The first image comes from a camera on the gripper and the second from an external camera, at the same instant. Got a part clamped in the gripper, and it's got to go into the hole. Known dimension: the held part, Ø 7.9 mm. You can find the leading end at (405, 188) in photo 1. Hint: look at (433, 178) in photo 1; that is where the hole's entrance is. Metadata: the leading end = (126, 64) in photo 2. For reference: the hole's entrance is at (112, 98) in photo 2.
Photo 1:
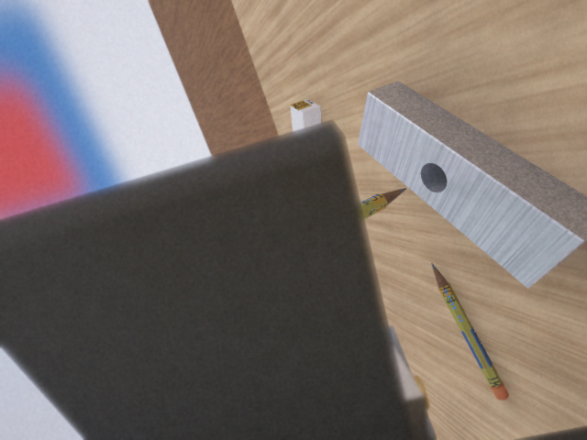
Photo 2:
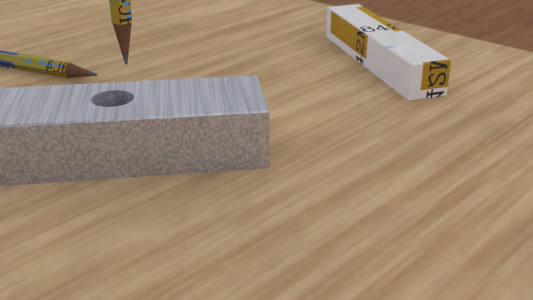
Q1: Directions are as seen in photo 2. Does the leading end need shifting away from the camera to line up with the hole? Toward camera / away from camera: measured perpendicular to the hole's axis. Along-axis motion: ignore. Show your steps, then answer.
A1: Photo 2: leading end at (126, 64), hole at (112, 98)
Photo 1: leading end at (405, 188), hole at (433, 178)
Let g be the gap along the axis, d the offset away from photo 2's camera, and s the offset to the right in photo 2
s ≈ 6.1 mm
In photo 2 it looks 11.8 mm out along the axis: 0.93 g + 0.38 d - 0.01 s = 11.8
In photo 1 it looks -1.6 mm across the axis (down is positive): 0.57 d - 0.82 s = -1.6
Solving: g = 10.3 mm, d = 6.0 mm
Answer: No
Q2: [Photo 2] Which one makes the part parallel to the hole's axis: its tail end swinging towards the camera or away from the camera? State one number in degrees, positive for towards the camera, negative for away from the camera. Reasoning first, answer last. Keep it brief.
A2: Leading end at (126, 64)
10 mm back along its center line: (123, 37)
If it were straight, that would be at (123, 37)
The difference has a component of 0.0 px towards the camera
At about 0.86 px/mm, that's 0.0 / 0.86 = 0.0 mm
Its tail end leans asin(0.0 / 10) = 0° that way
Answer: 0
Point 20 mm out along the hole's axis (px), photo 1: (402, 193)
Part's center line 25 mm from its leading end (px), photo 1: (366, 208)
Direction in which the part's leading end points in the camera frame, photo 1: [0.85, -0.40, 0.35]
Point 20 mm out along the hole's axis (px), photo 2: (106, 44)
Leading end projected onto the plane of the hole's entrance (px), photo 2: (129, 90)
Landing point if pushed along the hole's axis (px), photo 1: (420, 180)
